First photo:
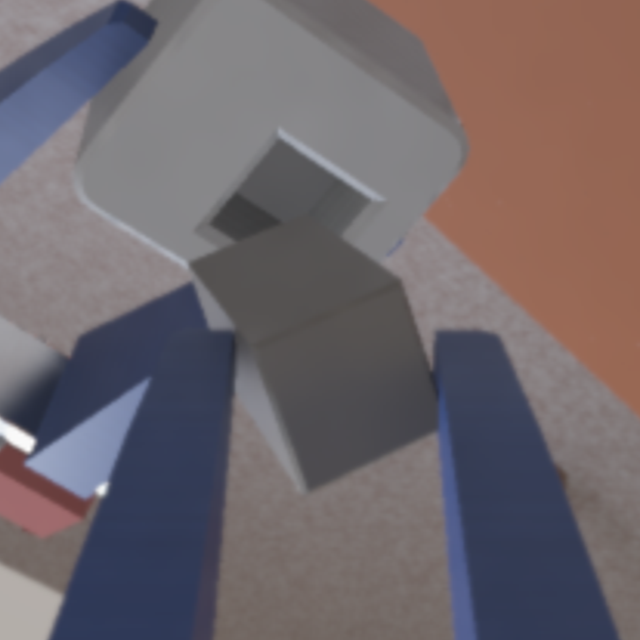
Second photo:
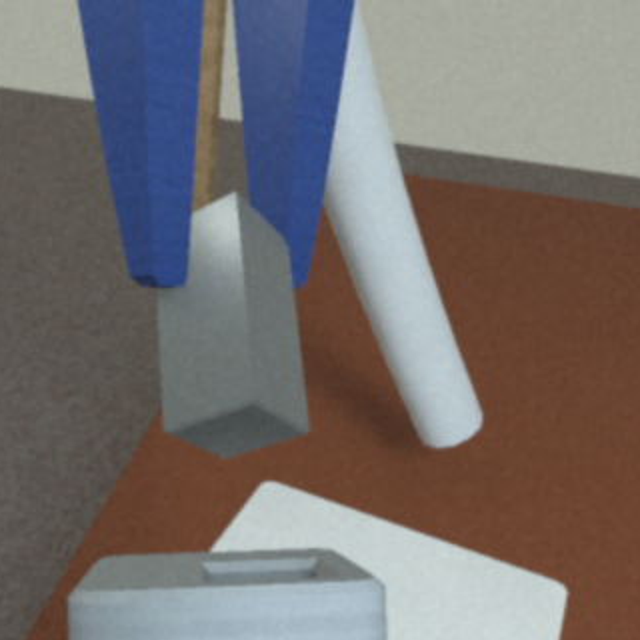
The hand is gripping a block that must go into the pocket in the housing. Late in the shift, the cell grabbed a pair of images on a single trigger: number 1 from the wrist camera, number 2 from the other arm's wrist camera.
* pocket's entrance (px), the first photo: (291, 217)
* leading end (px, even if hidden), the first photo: (266, 295)
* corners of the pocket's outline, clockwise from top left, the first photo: (280, 141), (373, 204), (301, 288), (207, 229)
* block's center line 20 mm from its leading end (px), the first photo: (310, 341)
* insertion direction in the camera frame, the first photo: [-0.09, -0.33, 0.94]
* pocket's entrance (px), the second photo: (265, 568)
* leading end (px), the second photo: (238, 433)
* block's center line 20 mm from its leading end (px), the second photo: (228, 318)
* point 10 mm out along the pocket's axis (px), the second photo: (263, 504)
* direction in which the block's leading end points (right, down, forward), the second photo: [0.07, 0.94, -0.32]
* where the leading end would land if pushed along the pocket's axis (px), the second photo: (242, 572)
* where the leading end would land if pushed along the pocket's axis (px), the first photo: (260, 214)

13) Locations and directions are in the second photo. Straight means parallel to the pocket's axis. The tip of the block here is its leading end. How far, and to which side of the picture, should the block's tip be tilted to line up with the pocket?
3.1° to the left

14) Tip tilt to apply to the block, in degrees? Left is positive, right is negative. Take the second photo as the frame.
+3.1°

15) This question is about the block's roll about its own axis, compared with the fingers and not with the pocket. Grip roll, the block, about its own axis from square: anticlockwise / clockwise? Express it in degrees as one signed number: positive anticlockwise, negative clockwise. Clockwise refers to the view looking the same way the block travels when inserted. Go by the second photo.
19.1

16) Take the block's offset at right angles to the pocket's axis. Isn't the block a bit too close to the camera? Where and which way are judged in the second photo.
Yes

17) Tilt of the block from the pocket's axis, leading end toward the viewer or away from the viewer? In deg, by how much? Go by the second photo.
toward, 20.6°

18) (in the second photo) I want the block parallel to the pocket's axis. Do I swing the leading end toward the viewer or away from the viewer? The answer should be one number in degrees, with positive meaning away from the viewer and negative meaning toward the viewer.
20.6
